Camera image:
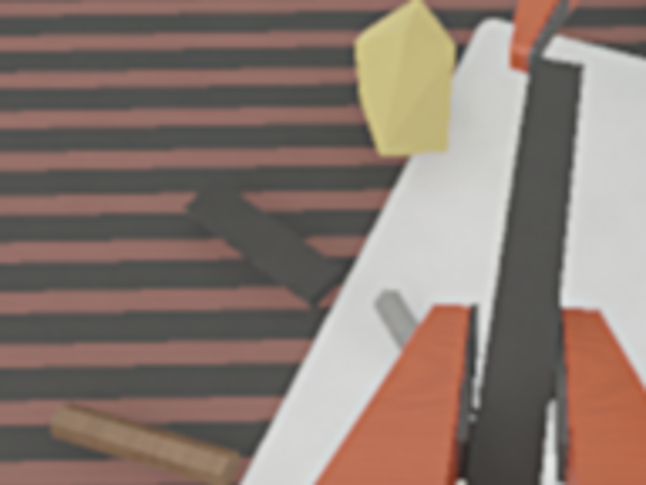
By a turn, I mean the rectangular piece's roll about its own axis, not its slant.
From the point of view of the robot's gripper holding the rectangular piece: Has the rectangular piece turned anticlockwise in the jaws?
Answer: No
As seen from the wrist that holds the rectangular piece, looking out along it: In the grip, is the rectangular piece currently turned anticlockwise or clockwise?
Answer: Clockwise
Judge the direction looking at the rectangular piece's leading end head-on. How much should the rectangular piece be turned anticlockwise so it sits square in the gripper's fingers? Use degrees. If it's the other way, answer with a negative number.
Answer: -6
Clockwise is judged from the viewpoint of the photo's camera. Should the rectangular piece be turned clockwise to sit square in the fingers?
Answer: No
